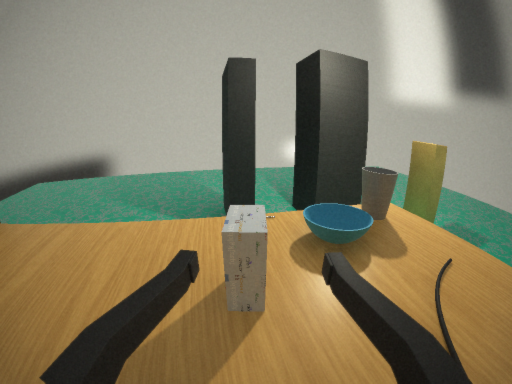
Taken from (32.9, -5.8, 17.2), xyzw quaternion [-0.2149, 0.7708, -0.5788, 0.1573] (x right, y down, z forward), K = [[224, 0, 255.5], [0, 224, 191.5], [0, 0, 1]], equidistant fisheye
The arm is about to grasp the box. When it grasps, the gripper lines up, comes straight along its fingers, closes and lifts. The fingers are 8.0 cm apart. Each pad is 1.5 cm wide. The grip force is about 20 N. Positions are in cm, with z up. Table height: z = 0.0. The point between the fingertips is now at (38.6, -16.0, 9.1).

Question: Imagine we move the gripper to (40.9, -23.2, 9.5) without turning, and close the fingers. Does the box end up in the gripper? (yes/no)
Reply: no

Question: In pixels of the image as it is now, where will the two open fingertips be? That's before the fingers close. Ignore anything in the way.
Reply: (234, 213) and (319, 214)

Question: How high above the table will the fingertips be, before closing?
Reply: 9.5 cm

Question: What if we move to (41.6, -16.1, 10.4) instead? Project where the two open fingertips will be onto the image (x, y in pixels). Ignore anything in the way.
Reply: (168, 230) and (283, 234)

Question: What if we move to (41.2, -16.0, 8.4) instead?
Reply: (174, 257) and (285, 262)
